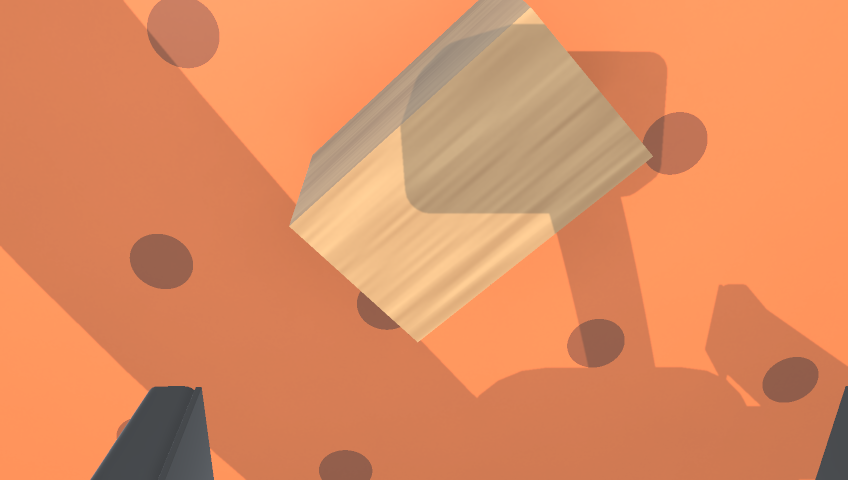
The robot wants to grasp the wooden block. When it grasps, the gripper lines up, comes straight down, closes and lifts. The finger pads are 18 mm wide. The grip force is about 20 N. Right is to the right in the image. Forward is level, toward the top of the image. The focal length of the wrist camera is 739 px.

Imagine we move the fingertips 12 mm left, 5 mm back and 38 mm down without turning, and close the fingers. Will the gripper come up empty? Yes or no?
Yes

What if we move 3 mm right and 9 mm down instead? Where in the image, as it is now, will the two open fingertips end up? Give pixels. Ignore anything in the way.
[246, 396] and [818, 395]
